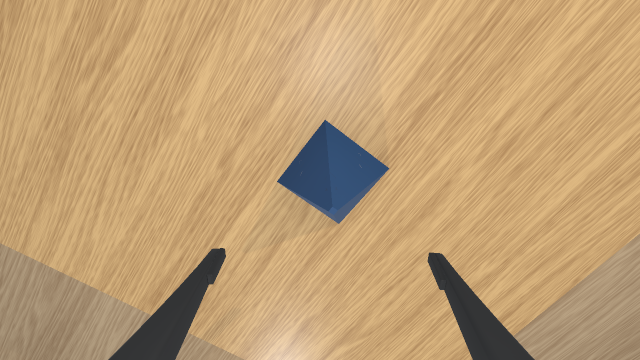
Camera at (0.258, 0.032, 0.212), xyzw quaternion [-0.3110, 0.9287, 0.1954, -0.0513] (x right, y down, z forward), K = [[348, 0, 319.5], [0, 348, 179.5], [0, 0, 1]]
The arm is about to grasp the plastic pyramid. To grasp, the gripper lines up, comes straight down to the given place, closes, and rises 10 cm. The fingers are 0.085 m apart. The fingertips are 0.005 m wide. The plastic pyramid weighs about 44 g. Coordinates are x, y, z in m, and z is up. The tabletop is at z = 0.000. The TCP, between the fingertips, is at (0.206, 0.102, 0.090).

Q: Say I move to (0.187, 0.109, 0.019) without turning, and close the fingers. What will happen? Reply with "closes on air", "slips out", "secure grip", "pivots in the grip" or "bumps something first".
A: slips out

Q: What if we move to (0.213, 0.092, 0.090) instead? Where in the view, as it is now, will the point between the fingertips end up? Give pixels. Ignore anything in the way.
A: (327, 229)

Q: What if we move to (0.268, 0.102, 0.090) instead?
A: (197, 171)

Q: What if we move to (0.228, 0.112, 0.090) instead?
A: (269, 244)

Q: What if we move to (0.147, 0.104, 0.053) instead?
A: (409, 271)

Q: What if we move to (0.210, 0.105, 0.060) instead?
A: (316, 219)

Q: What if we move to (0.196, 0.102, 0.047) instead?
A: (342, 217)

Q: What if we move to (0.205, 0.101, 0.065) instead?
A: (328, 225)

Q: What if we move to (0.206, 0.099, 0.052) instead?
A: (330, 207)
